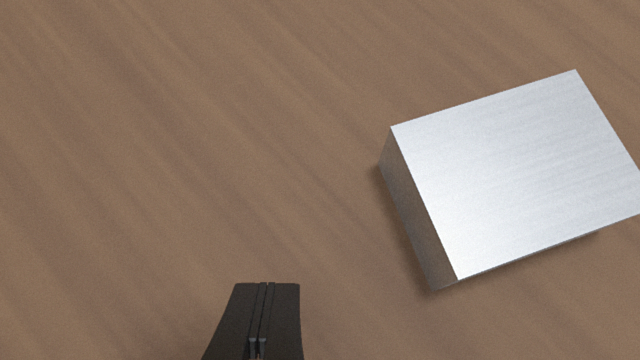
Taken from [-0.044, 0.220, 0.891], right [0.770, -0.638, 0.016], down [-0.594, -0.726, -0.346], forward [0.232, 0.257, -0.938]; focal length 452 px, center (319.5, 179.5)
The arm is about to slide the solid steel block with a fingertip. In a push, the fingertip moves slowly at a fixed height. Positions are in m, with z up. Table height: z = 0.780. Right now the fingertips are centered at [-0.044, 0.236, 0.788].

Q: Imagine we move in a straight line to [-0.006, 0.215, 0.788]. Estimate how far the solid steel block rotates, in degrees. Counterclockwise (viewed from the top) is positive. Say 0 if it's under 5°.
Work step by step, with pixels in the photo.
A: The push goes from [268, 290] to [454, 255].
In the photo, it goes mostly right.
The center of mass is at [502, 181]. Projected to the push's height, it's at [498, 185].
The push's line passes below the center of mass.
Pushing right, below the center of mass, turns it counterclockwise.
Answer: 16

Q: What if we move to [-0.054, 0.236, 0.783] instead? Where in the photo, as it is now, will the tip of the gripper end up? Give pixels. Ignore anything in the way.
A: [233, 323]
